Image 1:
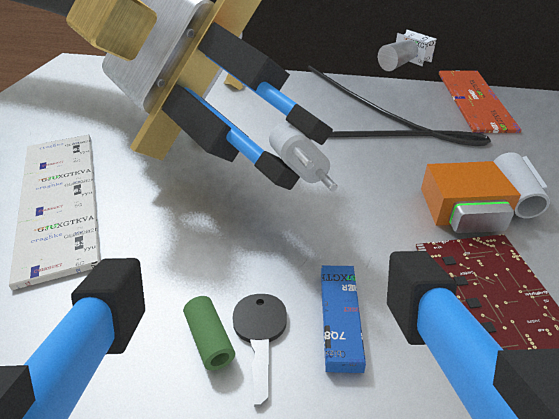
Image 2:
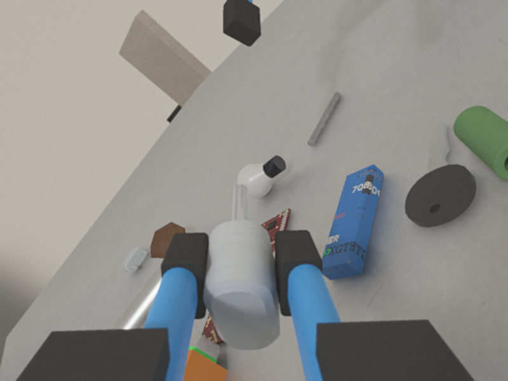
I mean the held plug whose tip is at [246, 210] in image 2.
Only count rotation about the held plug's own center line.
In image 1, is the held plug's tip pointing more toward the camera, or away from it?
toward

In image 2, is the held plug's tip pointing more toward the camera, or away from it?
away

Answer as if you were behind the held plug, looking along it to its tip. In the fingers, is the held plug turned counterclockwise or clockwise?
counterclockwise
